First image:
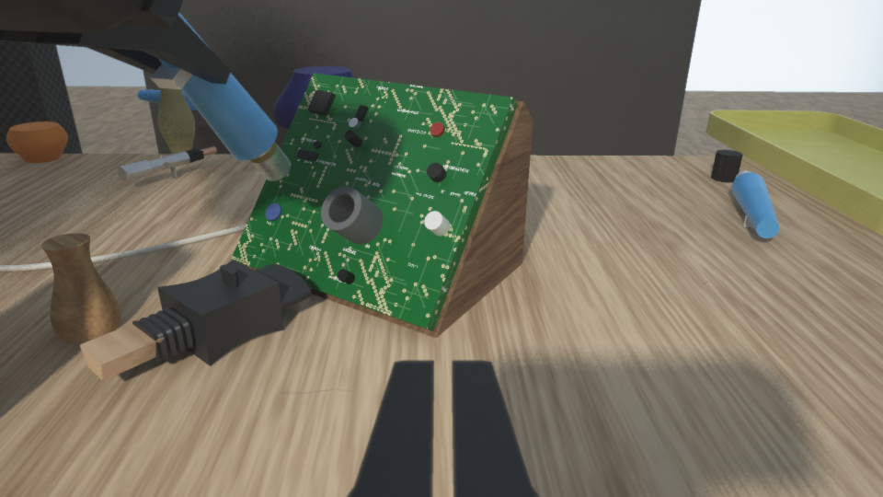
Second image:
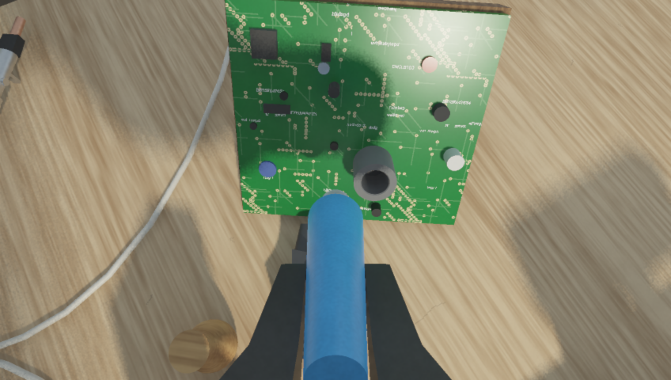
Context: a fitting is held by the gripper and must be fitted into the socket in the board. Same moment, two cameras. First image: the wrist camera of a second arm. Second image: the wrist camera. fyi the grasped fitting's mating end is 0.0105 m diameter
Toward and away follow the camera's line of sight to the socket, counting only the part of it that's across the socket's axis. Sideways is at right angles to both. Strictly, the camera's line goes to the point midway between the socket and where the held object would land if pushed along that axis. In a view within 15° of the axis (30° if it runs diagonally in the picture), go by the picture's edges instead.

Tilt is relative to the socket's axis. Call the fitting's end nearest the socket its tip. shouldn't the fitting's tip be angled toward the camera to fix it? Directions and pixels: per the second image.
yes
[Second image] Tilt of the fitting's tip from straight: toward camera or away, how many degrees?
Away, 14°
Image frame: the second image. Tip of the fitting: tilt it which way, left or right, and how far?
2° to the right
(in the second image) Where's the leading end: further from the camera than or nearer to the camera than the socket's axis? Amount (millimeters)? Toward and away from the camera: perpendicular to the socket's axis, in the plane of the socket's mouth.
Nearer, 5 mm
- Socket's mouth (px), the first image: (340, 207)
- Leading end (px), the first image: (278, 170)
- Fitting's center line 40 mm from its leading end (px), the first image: (209, 84)
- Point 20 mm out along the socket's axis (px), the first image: (308, 185)
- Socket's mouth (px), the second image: (375, 183)
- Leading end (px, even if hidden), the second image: (335, 203)
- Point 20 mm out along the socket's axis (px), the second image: (378, 211)
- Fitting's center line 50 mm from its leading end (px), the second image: (335, 277)
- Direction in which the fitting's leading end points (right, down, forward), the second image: [0.00, -0.30, 0.95]
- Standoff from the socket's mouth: 21 mm
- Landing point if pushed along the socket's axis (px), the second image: (336, 174)
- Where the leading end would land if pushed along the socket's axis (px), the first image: (312, 193)
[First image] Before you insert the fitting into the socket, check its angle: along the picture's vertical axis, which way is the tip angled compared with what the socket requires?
Down
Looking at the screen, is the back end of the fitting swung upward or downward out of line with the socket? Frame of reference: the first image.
upward
